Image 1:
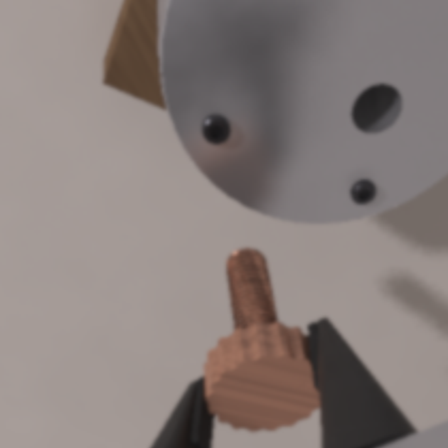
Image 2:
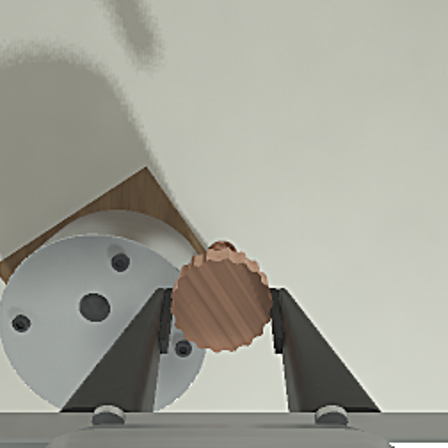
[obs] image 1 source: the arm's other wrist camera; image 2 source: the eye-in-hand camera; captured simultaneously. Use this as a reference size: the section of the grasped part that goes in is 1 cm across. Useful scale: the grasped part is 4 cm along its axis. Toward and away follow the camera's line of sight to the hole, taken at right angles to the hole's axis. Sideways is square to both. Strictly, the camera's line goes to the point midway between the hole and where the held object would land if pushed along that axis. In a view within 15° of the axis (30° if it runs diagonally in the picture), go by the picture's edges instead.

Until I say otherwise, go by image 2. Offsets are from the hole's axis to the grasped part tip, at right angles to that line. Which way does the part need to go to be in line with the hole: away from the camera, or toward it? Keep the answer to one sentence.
It needs to go away from the camera.
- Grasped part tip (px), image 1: [246, 263]
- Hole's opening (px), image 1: [376, 109]
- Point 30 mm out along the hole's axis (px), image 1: [422, 197]
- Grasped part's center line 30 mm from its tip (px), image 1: [262, 358]
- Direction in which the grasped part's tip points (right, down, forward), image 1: [-0.13, -0.74, 0.66]
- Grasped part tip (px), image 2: [222, 255]
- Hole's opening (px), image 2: [94, 307]
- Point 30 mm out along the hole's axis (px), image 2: [66, 353]
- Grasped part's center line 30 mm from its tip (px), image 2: [221, 291]
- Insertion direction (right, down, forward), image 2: [0.00, -0.37, 0.93]
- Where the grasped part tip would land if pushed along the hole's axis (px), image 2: [222, 255]
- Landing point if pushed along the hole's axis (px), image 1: [245, 262]
